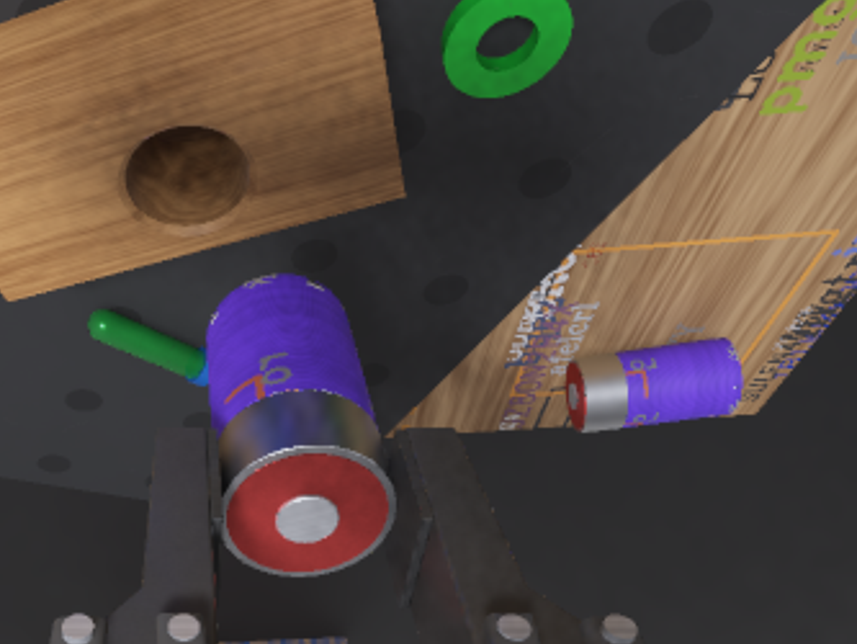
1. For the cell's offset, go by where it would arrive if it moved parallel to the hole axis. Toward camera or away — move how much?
4.2 mm away from the camera.
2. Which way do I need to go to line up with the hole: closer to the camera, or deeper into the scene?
Deeper into the scene.
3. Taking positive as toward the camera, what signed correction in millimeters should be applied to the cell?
-4.2 mm
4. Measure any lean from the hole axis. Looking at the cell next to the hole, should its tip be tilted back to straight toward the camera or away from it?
Its tip should be tilted back toward the camera.
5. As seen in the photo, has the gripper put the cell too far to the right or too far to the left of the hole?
It has put it too far to the right.
